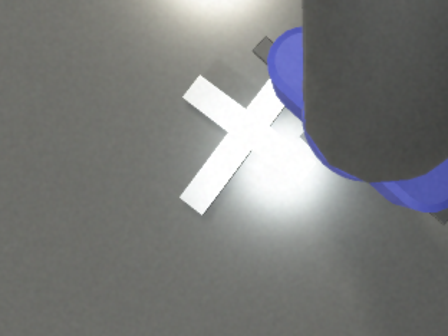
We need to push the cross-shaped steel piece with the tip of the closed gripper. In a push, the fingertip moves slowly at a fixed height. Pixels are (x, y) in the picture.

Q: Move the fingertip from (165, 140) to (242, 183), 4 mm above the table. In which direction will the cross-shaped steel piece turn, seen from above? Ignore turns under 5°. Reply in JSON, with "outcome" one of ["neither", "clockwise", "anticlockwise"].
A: {"outcome": "anticlockwise"}
